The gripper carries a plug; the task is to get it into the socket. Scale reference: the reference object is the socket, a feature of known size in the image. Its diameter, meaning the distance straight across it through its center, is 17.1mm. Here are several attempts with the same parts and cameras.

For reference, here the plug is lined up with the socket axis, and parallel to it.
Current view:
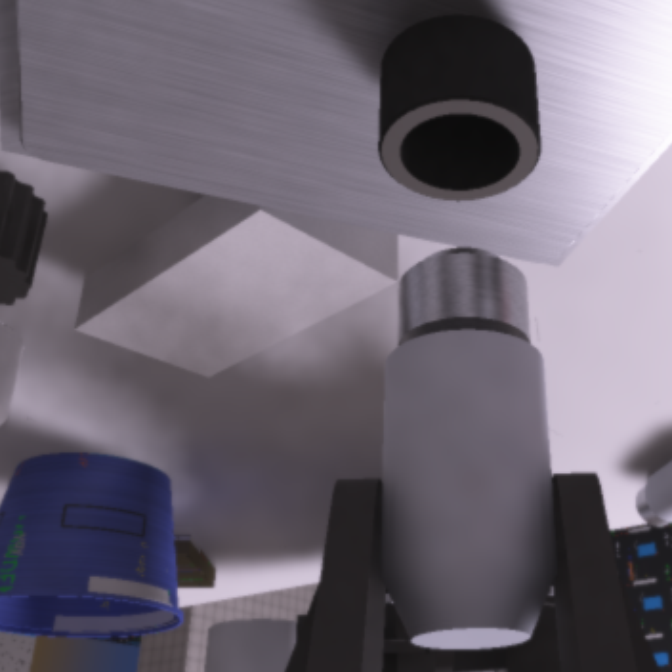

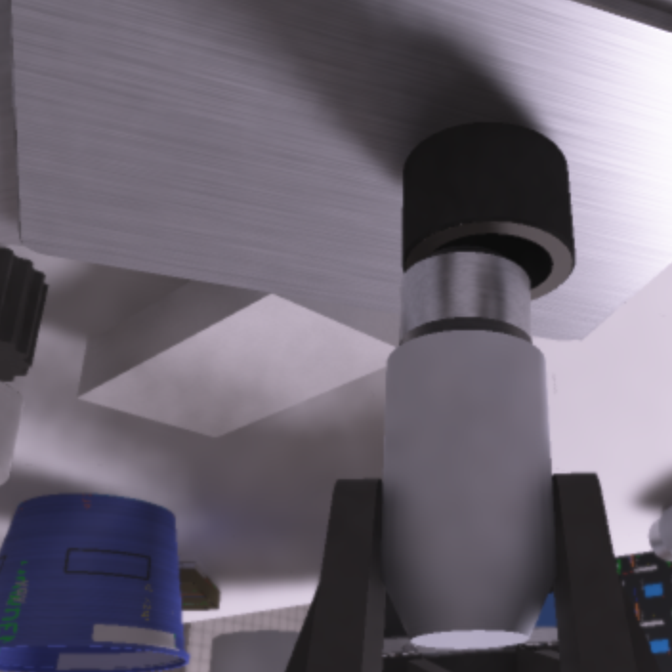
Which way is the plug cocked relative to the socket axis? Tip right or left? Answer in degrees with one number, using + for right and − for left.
1
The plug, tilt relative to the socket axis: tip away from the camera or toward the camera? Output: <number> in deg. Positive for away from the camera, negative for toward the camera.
0
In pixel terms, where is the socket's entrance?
(489, 267)
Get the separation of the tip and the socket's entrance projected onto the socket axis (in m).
0.0007 m

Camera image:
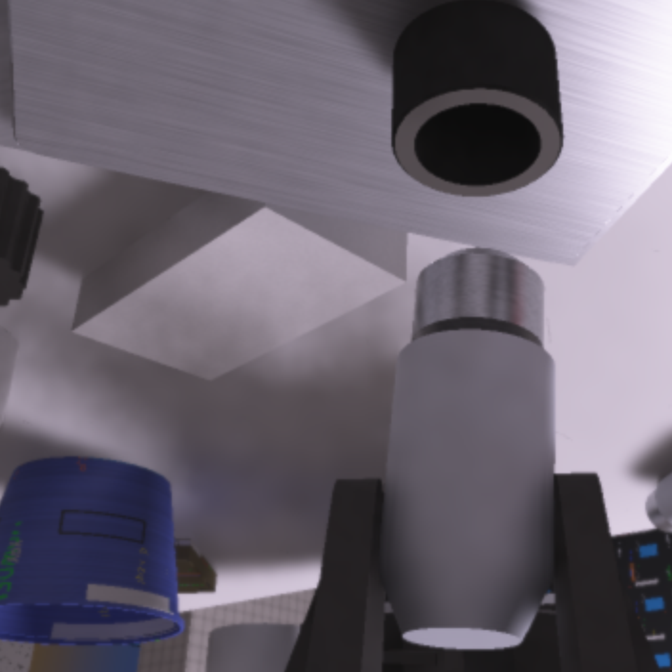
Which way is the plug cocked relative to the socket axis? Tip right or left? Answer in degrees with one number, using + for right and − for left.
4
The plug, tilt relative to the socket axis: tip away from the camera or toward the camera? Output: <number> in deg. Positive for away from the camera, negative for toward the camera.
0
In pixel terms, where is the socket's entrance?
(477, 146)
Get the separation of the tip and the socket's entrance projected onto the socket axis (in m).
0.0159 m

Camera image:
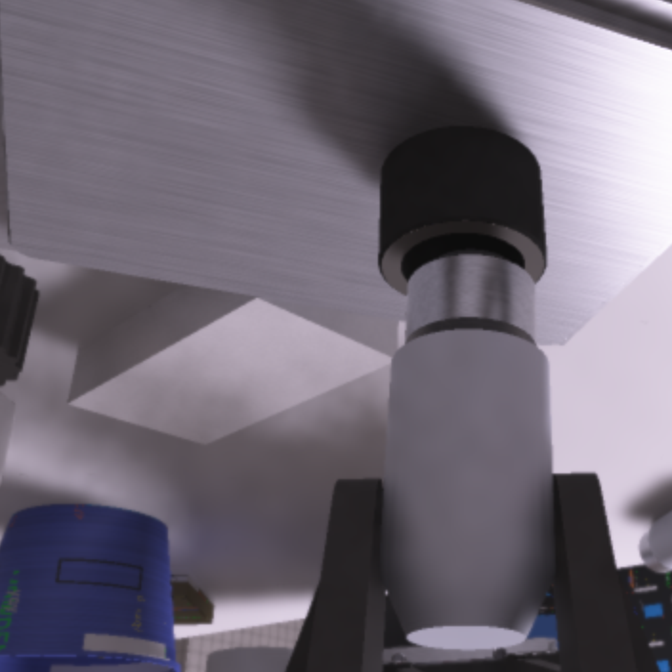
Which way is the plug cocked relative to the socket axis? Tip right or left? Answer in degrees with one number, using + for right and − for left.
2
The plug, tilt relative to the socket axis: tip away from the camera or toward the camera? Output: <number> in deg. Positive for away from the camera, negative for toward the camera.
1
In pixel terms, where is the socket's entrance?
(463, 267)
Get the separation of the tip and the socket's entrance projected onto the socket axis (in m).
0.0028 m

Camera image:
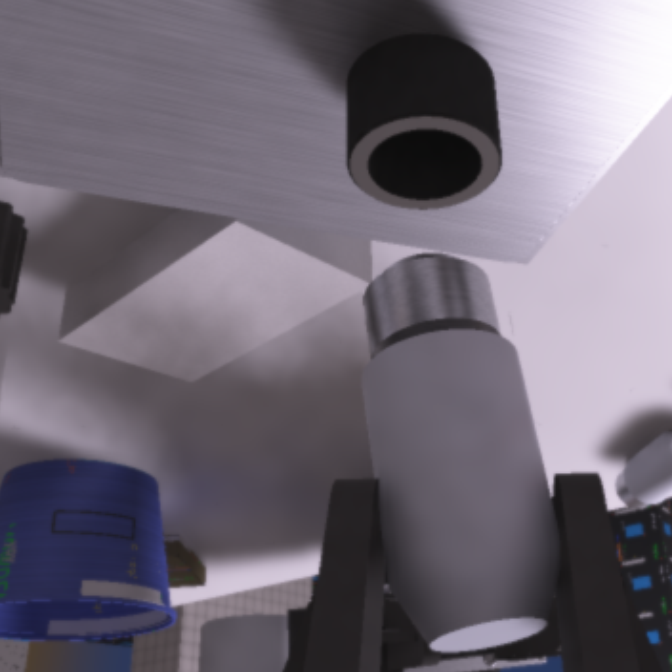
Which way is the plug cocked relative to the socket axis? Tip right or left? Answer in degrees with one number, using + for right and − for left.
-6
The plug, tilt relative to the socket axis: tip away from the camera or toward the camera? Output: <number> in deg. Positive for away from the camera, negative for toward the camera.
3
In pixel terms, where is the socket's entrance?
(425, 166)
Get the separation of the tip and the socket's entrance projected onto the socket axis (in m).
0.0225 m

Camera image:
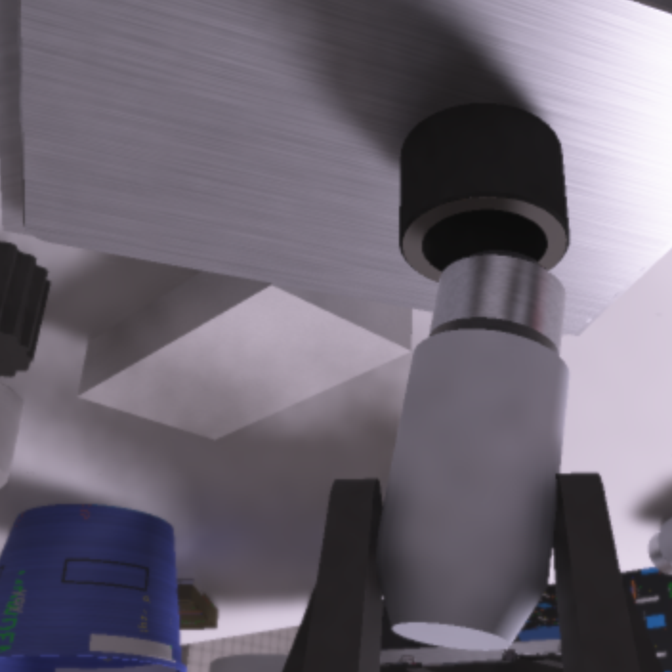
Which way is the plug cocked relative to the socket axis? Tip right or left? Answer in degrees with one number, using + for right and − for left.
9
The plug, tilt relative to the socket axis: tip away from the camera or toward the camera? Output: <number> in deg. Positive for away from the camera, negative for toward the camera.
1
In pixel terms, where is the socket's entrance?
(484, 246)
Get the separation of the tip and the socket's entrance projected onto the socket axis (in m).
0.0048 m

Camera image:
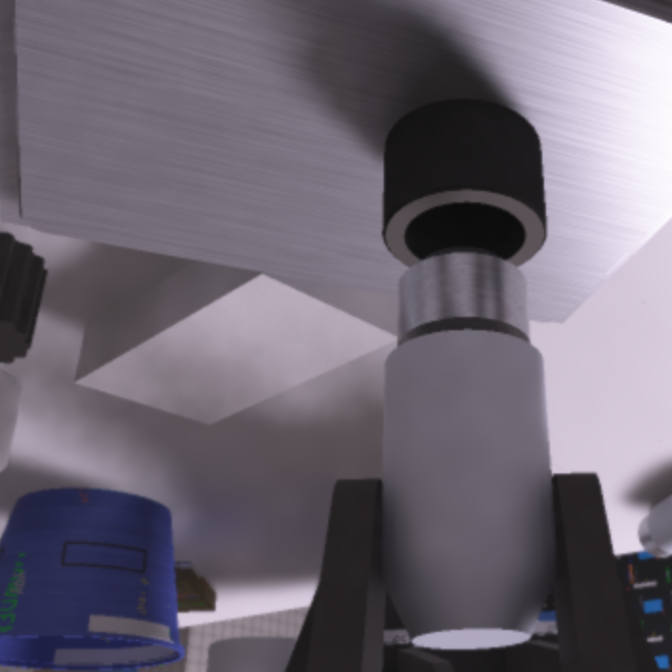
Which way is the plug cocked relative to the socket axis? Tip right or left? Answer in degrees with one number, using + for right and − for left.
0
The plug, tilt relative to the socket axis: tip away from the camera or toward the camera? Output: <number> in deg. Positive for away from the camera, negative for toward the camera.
0
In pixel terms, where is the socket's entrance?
(465, 237)
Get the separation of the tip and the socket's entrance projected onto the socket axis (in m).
0.0081 m

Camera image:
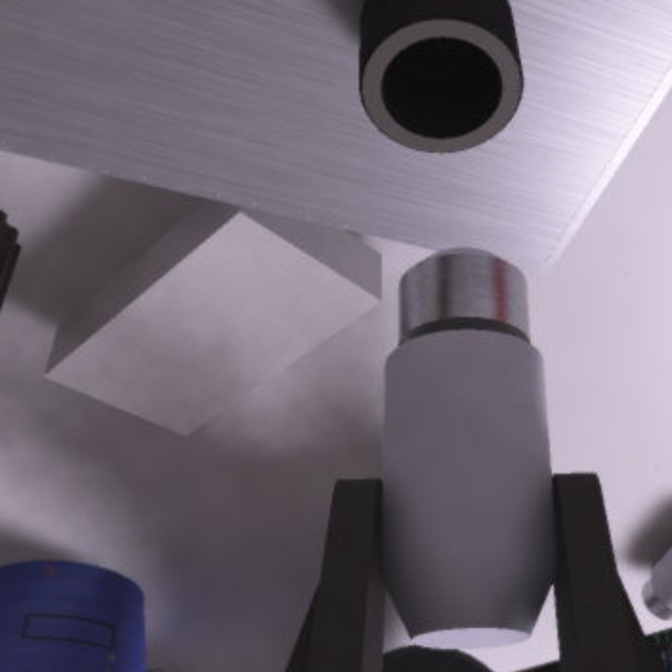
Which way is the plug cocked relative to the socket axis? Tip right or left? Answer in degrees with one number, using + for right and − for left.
3
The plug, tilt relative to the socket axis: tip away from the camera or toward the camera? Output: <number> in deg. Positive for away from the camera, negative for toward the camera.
-11
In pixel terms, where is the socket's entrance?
(442, 90)
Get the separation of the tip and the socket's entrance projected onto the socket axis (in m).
0.0252 m
